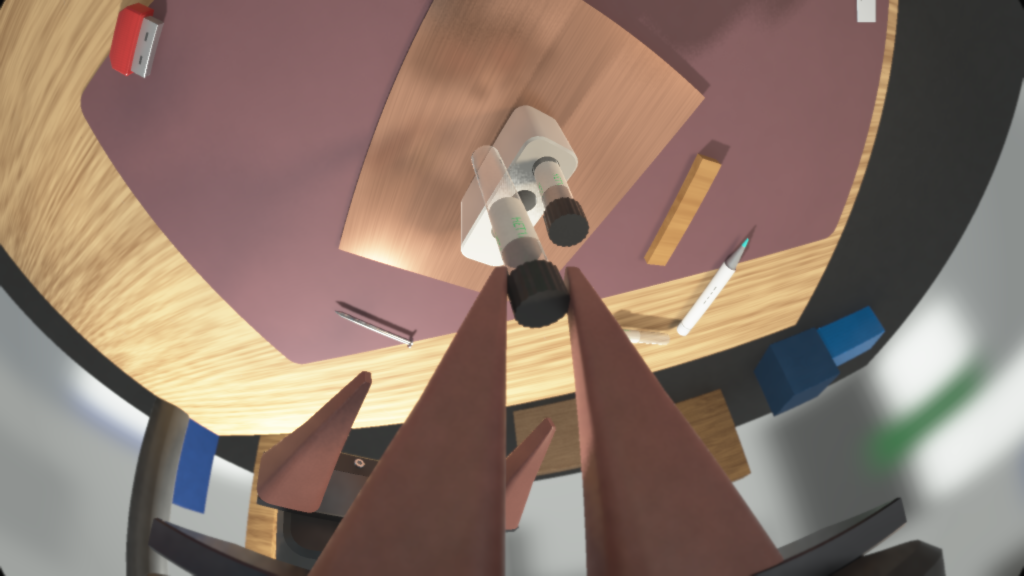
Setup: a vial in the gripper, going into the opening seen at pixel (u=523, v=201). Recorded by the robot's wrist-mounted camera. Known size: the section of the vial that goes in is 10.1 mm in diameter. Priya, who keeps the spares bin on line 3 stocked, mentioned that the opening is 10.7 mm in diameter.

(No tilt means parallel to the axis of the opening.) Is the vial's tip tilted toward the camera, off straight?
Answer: Yes.

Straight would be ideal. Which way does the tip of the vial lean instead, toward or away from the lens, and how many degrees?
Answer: Toward the lens, 2.1°

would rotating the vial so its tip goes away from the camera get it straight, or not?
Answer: yes

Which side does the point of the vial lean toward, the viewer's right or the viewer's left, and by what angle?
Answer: The viewer's left, 7.3°

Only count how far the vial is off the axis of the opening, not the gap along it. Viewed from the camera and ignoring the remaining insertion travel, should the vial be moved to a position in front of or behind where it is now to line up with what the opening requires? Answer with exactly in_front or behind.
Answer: behind

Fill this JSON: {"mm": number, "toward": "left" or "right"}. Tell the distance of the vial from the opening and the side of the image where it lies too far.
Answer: {"mm": 11.2, "toward": "left"}

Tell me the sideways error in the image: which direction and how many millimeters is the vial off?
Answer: Left, 11.2 mm

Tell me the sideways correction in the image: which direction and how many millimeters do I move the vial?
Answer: Right, 11.2 mm
